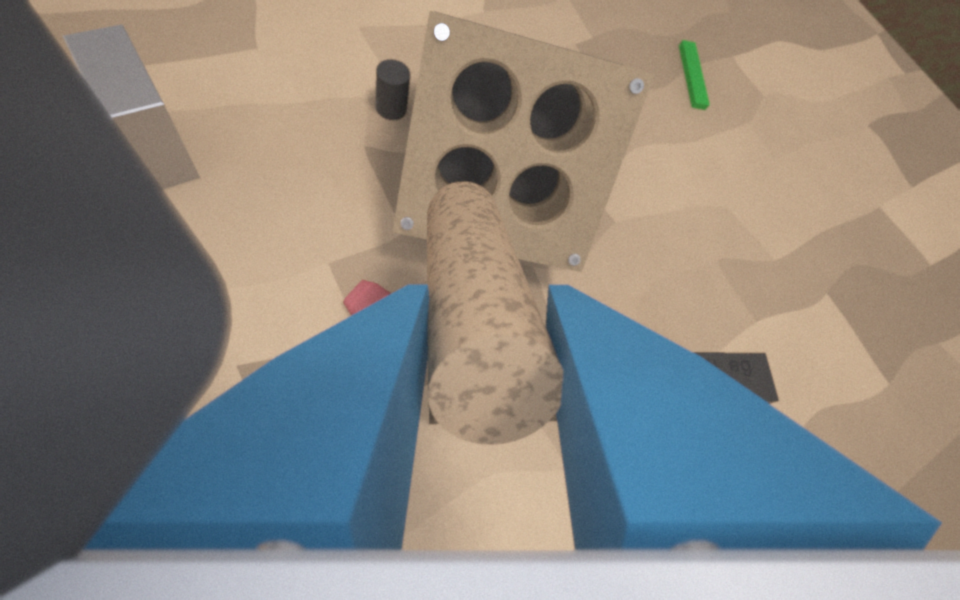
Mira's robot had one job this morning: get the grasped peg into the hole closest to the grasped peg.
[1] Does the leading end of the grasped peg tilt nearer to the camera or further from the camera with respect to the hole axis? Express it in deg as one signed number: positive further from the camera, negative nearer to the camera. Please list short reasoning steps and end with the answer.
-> If it were straight, the grasped peg would be seen about 19° from end-on
It's seen about 19° from end-on
Its rear end leans 19 - 19 = 0°
Answer: 0
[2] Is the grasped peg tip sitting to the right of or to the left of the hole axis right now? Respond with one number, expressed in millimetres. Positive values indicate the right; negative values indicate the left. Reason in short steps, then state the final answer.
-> Leading end at [462, 217], hole at [466, 179]
Gap along the axis ≈ 38.9 mm
Pushed straight in, it lands at [462, 185]
Its miss has a component of 3.4 px to the left
Scale that way ≈ 2.47 px/mm
Offset = 3.4 / 2.47 = 1.4 mm
Answer: -1.4
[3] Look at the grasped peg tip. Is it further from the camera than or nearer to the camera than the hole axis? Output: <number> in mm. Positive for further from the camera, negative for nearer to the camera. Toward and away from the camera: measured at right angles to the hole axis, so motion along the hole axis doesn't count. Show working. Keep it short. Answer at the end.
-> Leading end at [462, 217], hole at [466, 179]
Gap along the axis ≈ 38.9 mm
Pushed straight in, it lands at [462, 185]
Its miss has a component of 5.5 px further from the camera
Scale that way ≈ 2.44 px/mm
Offset = 5.5 / 2.44 = 2.3 mm
Answer: +2.3
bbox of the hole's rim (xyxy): [434, 147, 497, 210]
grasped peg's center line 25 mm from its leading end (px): [468, 245]
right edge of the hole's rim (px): [497, 179]
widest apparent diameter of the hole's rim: 63 px
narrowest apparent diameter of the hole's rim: 62 px
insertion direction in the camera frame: [-0.04, -0.47, 0.88]
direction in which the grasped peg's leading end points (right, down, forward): [-0.11, -0.47, 0.87]
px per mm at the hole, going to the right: 2.5
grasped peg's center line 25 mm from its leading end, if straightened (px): [462, 245]
